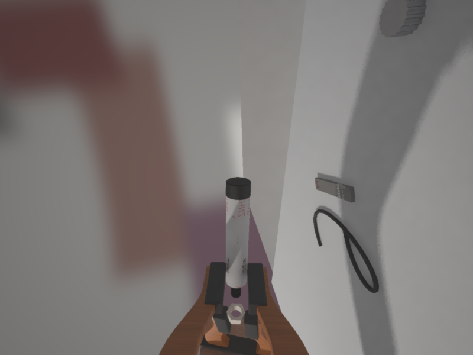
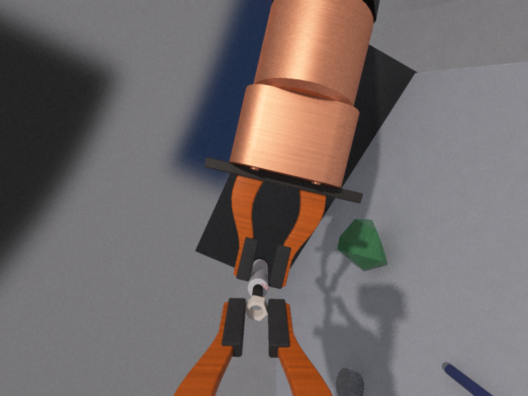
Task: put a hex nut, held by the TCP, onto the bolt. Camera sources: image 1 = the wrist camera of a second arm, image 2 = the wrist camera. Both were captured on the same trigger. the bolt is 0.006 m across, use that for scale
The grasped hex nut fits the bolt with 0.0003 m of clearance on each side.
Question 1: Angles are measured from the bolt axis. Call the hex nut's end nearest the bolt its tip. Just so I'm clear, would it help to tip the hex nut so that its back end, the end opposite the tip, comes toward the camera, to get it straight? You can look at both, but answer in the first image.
Yes

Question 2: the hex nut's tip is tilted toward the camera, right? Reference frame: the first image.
yes
